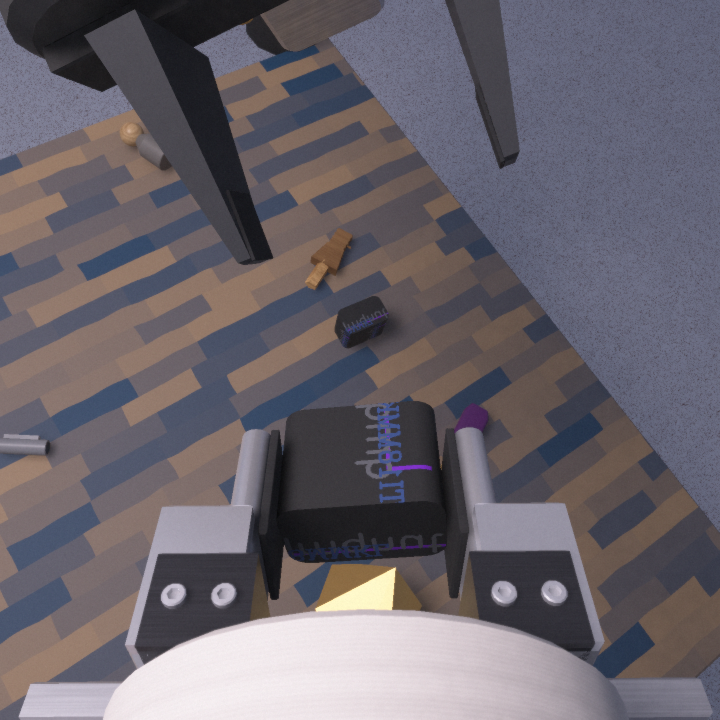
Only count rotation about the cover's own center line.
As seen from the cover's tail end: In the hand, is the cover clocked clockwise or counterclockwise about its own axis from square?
Counterclockwise
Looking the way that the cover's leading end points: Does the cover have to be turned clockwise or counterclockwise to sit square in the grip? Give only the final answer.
Clockwise
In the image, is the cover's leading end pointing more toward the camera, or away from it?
Away
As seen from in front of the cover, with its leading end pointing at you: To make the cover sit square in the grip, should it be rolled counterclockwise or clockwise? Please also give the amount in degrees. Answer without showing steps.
Counterclockwise, 6°
